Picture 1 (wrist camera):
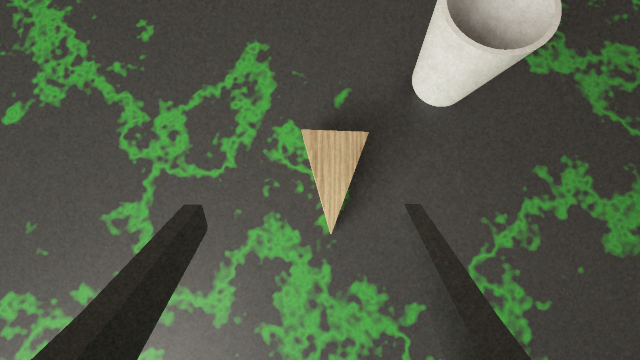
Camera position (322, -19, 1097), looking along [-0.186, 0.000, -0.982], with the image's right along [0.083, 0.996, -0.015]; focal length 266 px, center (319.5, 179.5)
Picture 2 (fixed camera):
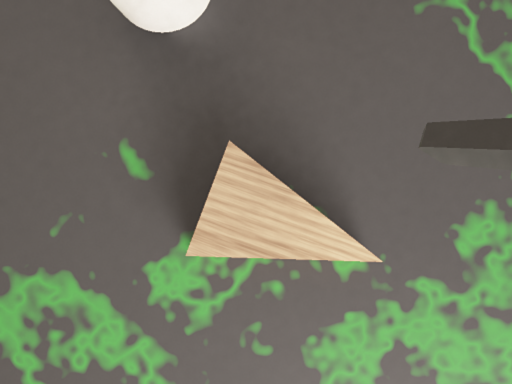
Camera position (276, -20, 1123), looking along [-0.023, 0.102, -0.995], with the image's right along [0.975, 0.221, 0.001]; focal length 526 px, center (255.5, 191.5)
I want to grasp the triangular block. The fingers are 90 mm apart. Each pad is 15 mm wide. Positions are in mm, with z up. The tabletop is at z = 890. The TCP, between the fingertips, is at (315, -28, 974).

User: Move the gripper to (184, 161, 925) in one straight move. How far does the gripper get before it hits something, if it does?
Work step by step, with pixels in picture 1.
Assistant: Path of the gripper's tip: (302, 215) to (552, 18)
Height above the table: 84 mm to 35 mm
After 166 mm, a finger hits the cup at (433, 47).
Answer: About 166 mm

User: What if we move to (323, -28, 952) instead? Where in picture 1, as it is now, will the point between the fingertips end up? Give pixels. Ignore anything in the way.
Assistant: (306, 232)

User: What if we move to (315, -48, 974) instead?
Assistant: (258, 219)

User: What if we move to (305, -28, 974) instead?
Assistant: (300, 194)

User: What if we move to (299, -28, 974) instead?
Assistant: (299, 181)

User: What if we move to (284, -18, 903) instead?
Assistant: (321, 178)

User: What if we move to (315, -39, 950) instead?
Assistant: (286, 219)

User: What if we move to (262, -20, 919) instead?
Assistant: (315, 142)
